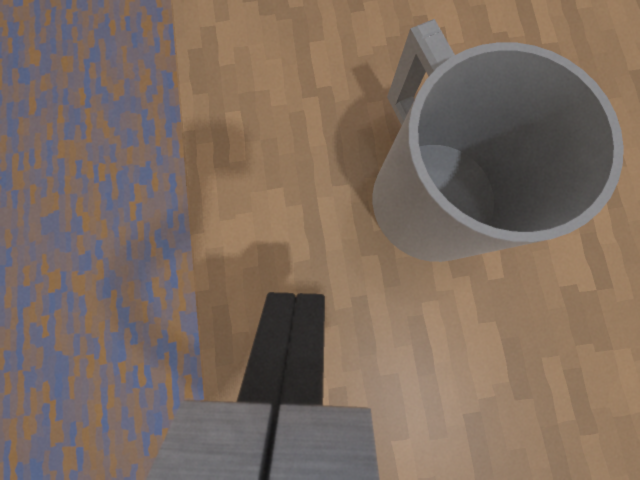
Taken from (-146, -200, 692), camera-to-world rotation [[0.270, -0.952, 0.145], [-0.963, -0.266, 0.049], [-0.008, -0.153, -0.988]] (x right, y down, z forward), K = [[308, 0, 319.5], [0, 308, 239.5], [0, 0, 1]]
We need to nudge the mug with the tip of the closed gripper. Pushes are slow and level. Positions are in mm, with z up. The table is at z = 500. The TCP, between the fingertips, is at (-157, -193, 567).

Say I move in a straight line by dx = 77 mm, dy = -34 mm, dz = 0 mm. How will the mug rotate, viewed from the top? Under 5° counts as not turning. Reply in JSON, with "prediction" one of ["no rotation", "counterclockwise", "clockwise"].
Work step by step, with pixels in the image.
The push goes from (296, 309) to (423, 154).
In the image, it goes mostly up.
The center of mass is at (453, 171). Projected to the push's height, it's at (483, 143).
The push's line passes left of the center of mass.
Pushing up, left of the center of mass, turns it clockwise.
Answer: {"prediction": "clockwise"}

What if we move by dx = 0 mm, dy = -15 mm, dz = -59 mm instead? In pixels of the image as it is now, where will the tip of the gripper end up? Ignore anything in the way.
(329, 309)

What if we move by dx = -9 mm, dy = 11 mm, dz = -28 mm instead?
(273, 318)

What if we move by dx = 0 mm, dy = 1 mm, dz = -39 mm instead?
(301, 303)

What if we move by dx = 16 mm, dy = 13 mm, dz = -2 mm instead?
(276, 262)

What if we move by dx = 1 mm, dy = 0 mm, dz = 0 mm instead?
(297, 305)

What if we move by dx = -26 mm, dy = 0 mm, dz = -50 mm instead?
(290, 350)
